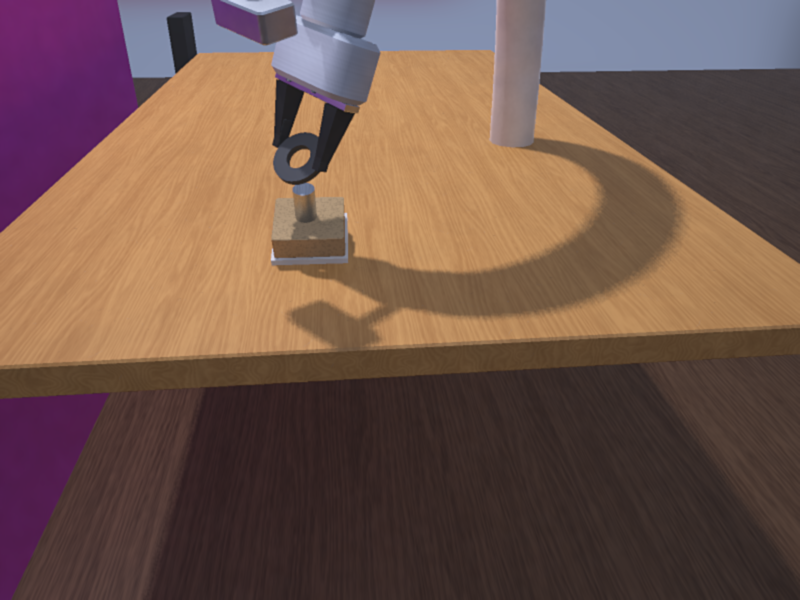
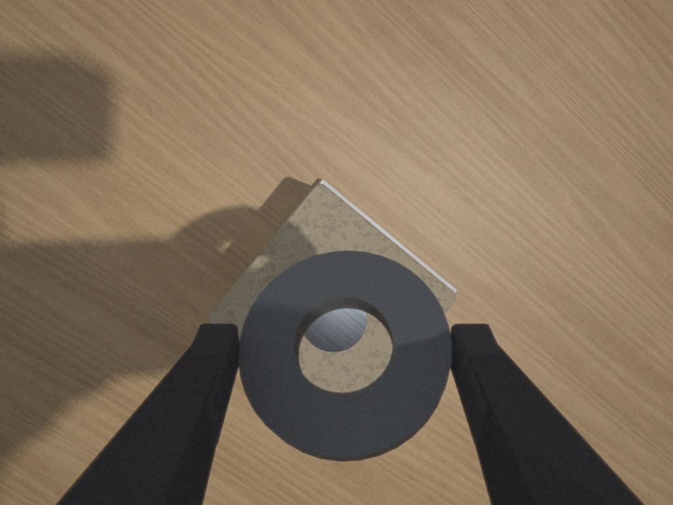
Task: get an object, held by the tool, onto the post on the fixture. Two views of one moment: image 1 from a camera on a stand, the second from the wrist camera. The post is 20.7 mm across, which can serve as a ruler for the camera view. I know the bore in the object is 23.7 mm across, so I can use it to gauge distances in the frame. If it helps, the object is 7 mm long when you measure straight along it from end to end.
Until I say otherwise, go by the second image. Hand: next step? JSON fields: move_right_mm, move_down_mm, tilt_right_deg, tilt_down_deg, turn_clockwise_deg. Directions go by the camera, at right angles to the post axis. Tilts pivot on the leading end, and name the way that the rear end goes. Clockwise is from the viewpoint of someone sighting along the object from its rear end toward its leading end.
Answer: {"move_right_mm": -4.8, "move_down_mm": -4.4, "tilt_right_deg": 3, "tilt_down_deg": 31, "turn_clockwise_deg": 0}
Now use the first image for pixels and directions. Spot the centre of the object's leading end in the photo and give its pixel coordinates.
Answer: [301, 160]
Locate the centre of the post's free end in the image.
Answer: [303, 188]
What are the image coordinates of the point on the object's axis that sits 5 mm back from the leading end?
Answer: [299, 157]
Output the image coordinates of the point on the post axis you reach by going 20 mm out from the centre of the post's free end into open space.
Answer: [301, 170]
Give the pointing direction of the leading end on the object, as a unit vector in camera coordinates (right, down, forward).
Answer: [0.31, 0.34, 0.89]
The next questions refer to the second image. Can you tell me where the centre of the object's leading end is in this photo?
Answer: [345, 352]
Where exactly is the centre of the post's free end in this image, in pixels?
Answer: [333, 318]
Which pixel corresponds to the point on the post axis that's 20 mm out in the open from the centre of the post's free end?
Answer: [328, 329]
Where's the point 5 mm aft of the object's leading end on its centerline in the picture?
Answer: [343, 345]
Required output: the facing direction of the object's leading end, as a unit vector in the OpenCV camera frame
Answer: [0.11, 0.51, 0.86]
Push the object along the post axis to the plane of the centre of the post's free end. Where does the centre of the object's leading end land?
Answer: [348, 333]
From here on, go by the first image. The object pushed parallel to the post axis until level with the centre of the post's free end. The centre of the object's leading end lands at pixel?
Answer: [304, 184]
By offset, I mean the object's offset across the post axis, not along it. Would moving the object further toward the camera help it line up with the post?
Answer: Yes
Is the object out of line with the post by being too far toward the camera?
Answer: No
